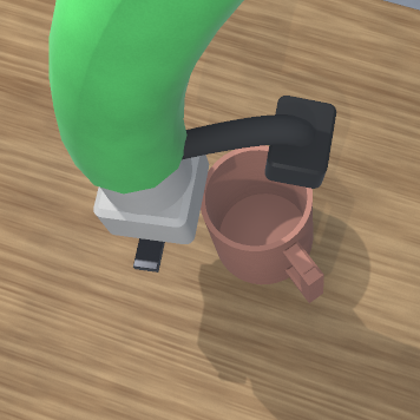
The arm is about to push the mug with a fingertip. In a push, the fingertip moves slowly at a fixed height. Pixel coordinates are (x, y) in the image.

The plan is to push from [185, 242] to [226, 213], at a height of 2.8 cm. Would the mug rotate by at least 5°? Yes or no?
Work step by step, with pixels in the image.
In the image, it goes mostly right.
The center of mass is at [266, 227].
The push's line passes above the center of mass.
Pushing right, above the center of mass, turns it clockwise.
Answer: Yes
